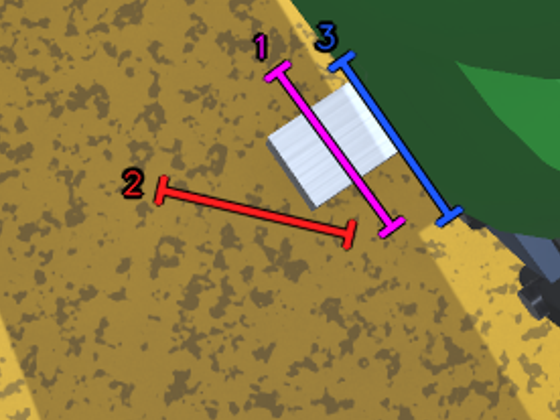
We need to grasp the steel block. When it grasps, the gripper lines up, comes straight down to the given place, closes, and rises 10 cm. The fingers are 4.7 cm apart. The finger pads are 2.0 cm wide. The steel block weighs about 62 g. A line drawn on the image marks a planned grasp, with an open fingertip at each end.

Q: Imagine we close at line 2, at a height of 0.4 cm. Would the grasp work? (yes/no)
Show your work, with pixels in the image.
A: Open fingertips: (161, 190) and (349, 234)
Way in: clear.
The fingers overlap it by 1.0 cm from their tips.
They only catch its edge, so the first finger pushes it aside.
Answer: no
